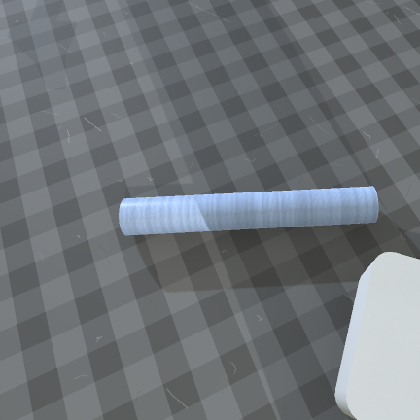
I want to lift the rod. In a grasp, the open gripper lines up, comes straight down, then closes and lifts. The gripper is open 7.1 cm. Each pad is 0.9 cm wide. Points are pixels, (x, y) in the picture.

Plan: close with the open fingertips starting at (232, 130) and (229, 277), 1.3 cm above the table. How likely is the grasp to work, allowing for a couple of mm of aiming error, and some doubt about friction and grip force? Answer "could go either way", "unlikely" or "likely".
could go either way
